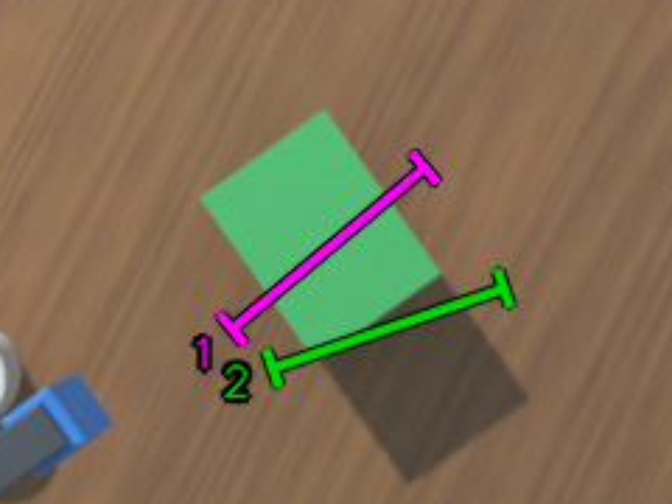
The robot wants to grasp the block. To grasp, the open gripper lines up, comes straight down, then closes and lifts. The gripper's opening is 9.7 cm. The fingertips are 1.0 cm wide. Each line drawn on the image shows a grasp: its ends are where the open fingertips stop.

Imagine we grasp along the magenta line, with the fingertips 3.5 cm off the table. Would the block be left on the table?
No.
